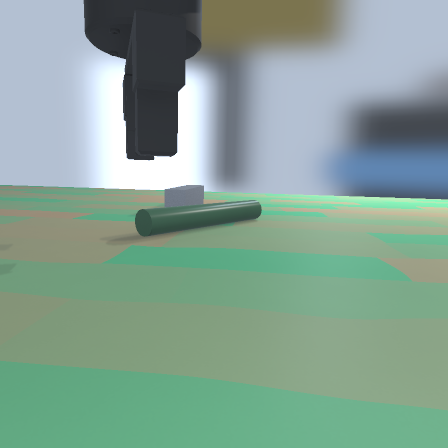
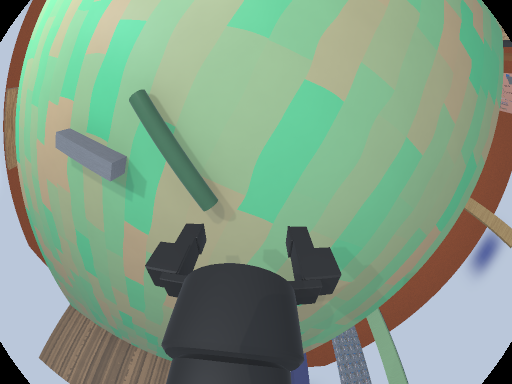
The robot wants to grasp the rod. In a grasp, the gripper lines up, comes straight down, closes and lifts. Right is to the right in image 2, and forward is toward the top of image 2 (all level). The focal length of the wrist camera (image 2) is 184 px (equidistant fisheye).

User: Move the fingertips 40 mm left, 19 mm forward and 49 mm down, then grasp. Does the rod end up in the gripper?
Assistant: Yes

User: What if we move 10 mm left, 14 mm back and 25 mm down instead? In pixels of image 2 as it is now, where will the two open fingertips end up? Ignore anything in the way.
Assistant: (203, 228) and (271, 230)

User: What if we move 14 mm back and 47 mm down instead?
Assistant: (217, 217) and (280, 218)
